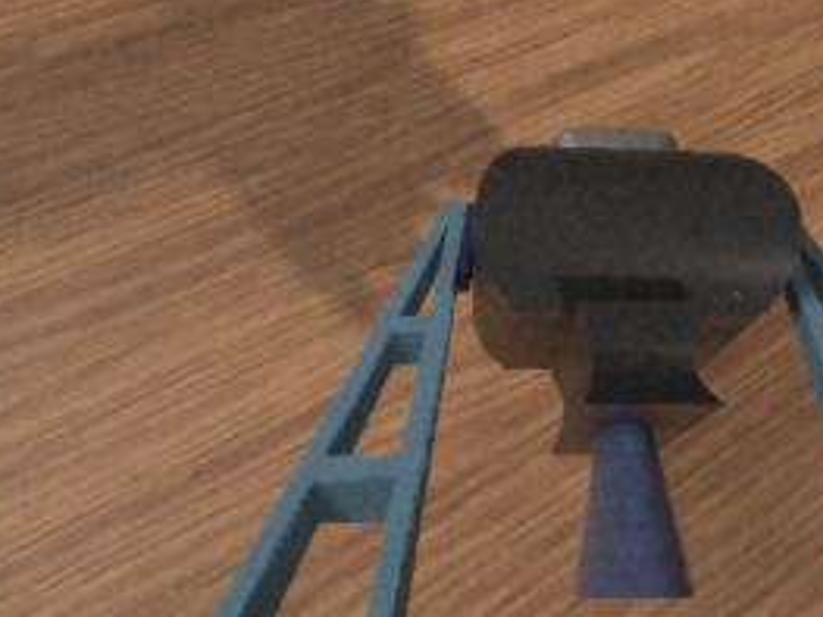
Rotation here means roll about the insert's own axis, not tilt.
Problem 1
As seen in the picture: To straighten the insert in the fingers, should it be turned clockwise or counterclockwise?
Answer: Counterclockwise
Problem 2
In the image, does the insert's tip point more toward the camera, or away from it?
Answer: Away
